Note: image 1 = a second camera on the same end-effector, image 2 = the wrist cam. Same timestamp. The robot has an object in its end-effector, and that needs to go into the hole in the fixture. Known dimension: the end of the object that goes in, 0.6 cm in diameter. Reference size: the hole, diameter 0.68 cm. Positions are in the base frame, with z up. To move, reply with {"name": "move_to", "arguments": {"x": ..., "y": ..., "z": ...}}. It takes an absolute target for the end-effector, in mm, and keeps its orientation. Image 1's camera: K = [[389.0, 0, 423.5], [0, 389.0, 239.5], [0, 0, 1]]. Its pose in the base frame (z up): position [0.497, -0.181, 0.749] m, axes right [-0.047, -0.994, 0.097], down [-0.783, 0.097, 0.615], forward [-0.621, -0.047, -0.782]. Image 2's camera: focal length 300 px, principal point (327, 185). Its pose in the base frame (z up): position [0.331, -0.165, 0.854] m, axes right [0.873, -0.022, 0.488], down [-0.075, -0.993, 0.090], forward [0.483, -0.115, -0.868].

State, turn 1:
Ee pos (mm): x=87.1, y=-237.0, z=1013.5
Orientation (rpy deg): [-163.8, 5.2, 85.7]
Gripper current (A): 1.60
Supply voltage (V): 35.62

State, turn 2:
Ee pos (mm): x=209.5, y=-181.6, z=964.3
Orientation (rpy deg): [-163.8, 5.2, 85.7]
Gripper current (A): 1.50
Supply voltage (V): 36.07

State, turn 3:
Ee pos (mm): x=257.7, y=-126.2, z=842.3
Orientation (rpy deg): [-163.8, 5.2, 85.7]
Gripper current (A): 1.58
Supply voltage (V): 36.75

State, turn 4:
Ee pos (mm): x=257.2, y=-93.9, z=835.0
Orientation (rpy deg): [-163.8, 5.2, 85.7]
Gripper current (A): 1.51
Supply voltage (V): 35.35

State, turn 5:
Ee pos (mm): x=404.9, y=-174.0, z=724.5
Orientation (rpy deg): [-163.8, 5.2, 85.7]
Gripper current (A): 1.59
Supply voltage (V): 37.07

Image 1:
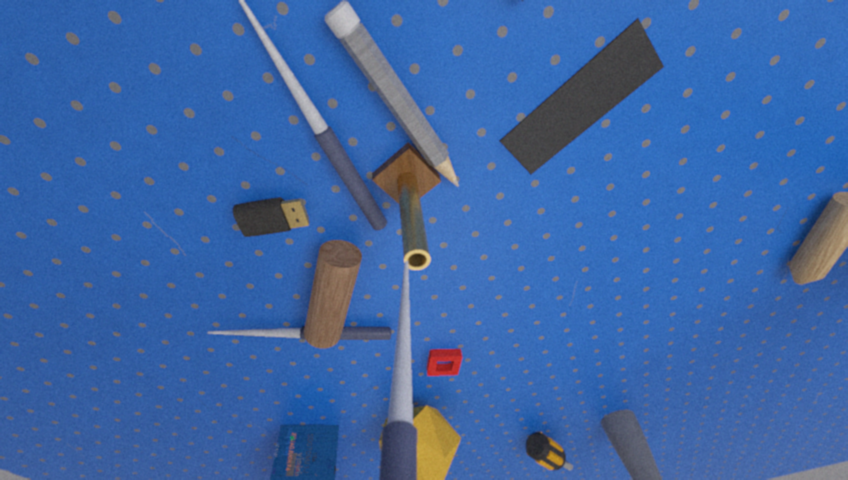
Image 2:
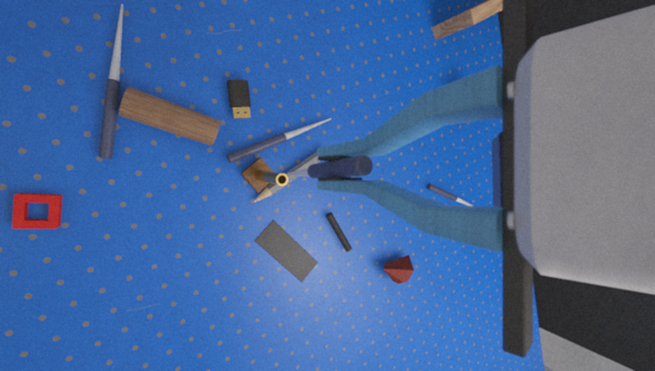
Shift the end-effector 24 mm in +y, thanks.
{"name": "move_to", "arguments": {"x": 404.9, "y": -150.0, "z": 724.5}}
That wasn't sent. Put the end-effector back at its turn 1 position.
{"name": "move_to", "arguments": {"x": 87.1, "y": -237.0, "z": 1013.5}}
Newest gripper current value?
1.59 A
